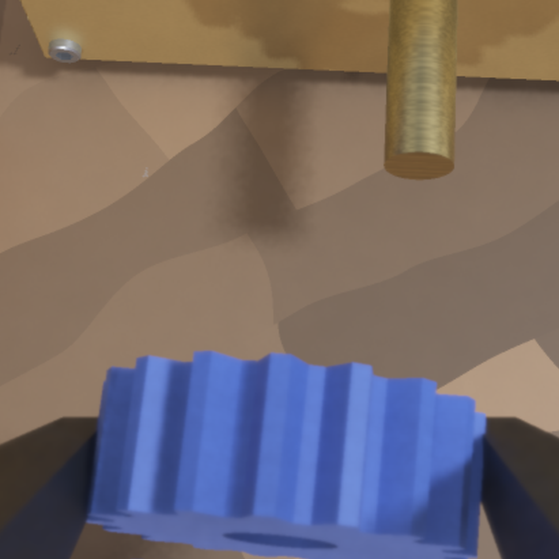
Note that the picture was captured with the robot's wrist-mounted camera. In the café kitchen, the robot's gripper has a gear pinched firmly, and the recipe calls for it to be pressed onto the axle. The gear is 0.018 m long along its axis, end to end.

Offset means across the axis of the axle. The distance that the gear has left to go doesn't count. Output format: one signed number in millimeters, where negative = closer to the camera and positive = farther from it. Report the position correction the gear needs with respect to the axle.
40.5
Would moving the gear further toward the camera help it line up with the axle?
No
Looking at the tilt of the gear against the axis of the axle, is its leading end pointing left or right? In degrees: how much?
Right, 3°
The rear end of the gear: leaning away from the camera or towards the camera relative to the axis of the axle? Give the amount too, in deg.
Towards, 1°
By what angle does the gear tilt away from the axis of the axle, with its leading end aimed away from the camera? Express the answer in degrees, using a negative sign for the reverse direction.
1
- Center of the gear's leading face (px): x=294, y=403
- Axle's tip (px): x=419, y=166
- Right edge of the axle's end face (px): x=454, y=167
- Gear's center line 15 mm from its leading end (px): x=282, y=519
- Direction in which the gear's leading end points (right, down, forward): [0.10, -0.96, 0.24]
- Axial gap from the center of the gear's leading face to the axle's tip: 50.5 mm
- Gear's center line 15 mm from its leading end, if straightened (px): x=288, y=519
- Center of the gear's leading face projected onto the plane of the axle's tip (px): x=312, y=46
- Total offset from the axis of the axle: 44.0 mm
